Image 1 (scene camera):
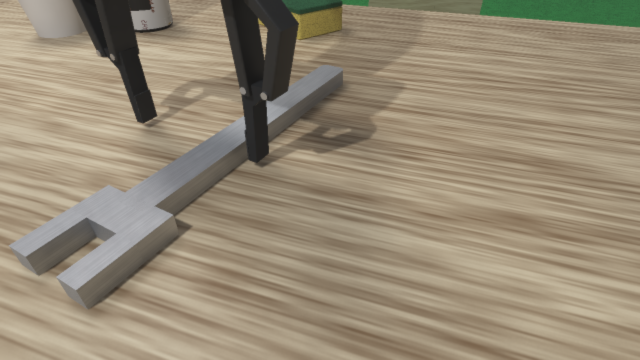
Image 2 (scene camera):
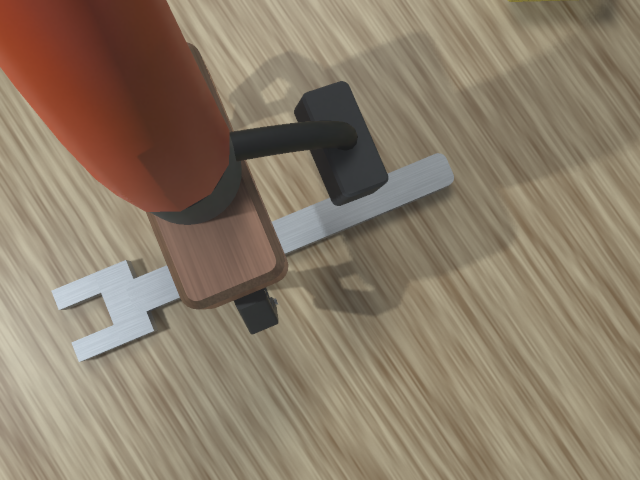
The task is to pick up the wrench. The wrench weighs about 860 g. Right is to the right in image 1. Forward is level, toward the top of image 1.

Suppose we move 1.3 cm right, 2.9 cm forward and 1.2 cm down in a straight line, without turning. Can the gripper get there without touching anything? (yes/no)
no
